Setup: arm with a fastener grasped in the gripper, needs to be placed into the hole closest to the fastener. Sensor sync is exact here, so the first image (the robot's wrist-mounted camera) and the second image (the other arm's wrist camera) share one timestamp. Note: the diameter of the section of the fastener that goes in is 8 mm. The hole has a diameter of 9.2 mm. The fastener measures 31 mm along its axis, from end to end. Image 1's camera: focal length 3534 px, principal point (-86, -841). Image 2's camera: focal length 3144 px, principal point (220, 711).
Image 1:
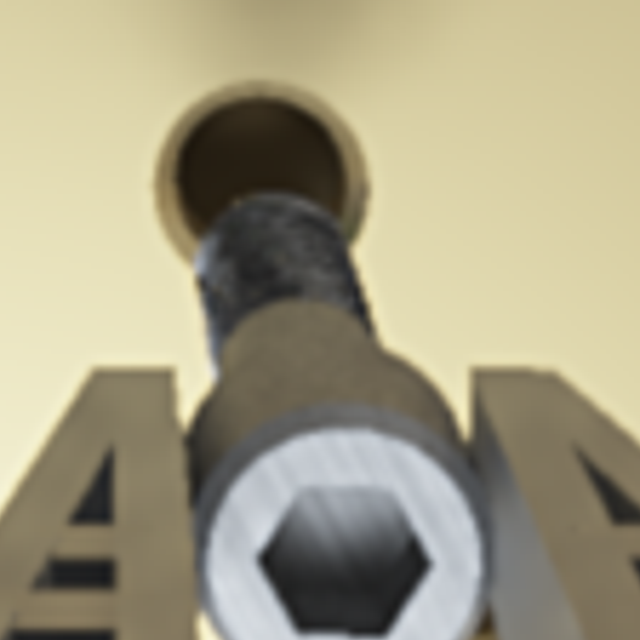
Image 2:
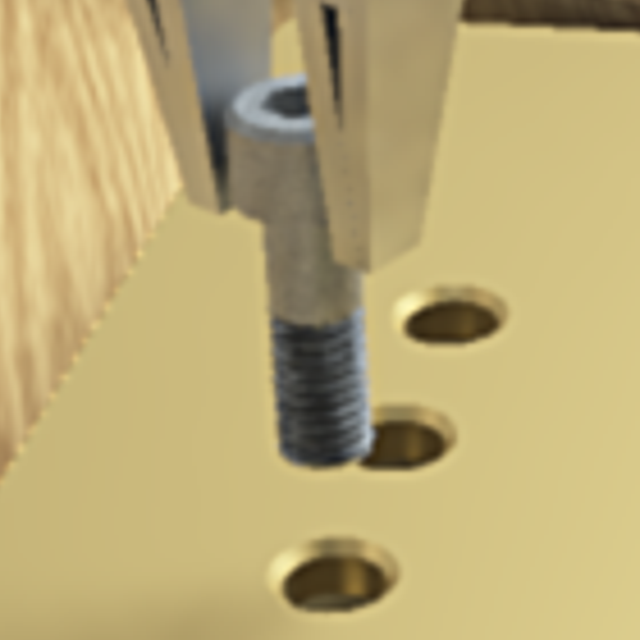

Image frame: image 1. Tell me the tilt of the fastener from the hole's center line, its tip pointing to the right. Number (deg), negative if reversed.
-2

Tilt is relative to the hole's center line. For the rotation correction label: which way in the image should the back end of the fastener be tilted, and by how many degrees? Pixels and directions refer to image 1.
Left, 2°

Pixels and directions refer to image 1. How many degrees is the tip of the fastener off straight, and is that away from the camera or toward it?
3°, toward the camera

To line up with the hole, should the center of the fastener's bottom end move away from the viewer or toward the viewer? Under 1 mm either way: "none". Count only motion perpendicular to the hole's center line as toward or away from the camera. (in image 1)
none
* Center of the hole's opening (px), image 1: (261, 188)
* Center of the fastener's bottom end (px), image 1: (274, 270)
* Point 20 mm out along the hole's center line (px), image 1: (282, 321)
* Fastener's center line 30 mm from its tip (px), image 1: (342, 553)
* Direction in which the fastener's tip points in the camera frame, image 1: [0.01, -0.06, 1.00]
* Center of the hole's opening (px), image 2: (333, 574)
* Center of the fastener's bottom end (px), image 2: (325, 448)
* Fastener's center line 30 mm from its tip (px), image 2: (304, 110)
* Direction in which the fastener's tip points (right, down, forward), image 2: [0.07, 0.83, 0.56]
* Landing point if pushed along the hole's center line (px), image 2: (334, 574)
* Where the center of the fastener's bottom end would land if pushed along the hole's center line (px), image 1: (261, 189)

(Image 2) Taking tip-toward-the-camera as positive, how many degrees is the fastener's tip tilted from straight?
3 degrees
